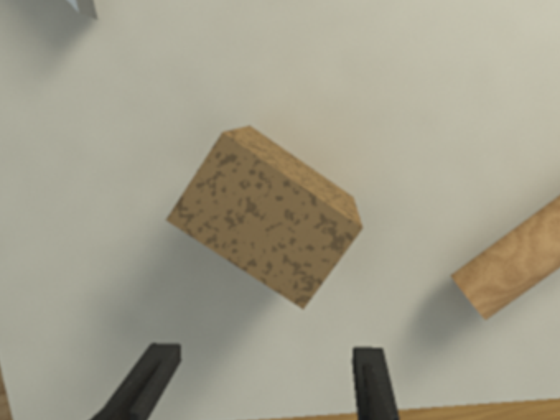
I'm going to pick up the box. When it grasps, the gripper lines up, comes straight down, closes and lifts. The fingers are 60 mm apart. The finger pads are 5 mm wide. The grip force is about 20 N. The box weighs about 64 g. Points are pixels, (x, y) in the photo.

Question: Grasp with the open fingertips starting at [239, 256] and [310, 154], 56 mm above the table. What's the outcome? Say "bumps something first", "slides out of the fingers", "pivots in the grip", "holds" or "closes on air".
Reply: holds
